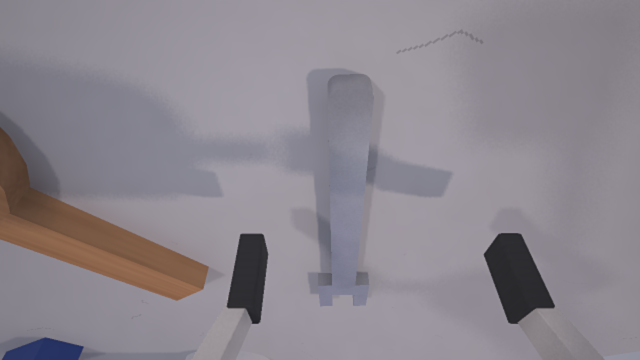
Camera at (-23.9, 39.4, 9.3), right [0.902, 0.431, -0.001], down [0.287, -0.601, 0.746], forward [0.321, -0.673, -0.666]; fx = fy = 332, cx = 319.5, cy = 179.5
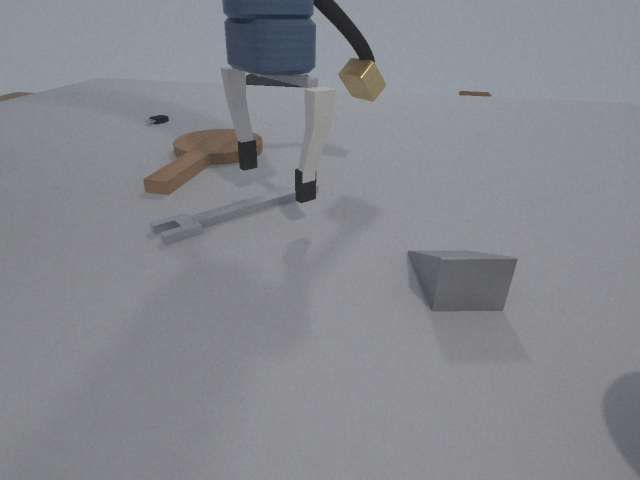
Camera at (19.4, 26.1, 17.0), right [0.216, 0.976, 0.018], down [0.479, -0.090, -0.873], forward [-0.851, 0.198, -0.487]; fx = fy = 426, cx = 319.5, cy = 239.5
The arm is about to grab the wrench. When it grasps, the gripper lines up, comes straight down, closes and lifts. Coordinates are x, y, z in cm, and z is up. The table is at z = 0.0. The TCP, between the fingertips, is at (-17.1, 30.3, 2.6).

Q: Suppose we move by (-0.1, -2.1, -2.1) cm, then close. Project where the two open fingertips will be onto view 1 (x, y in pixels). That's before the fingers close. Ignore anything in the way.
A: (255, 226) and (438, 226)

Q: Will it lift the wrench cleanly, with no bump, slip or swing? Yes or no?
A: Yes

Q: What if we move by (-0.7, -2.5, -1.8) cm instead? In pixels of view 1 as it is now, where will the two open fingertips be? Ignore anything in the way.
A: (238, 231) and (422, 231)

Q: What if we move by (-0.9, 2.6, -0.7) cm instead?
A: (267, 183) and (520, 183)

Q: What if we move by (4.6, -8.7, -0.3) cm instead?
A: (292, 324) and (433, 324)

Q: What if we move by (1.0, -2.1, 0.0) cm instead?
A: (272, 271) and (469, 271)
